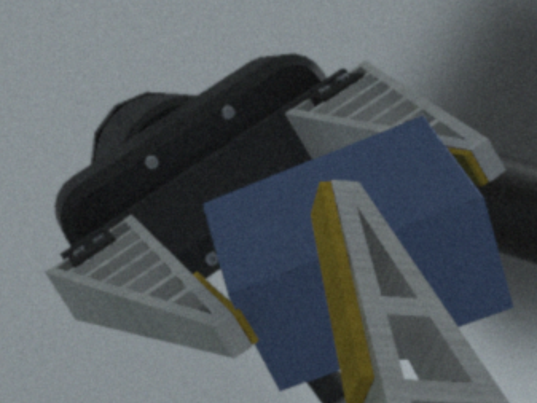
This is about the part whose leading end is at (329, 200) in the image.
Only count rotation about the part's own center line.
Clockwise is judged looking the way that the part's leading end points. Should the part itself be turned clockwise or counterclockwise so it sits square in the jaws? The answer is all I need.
Clockwise
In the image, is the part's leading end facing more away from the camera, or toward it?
Toward
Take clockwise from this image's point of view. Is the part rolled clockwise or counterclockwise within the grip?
Clockwise
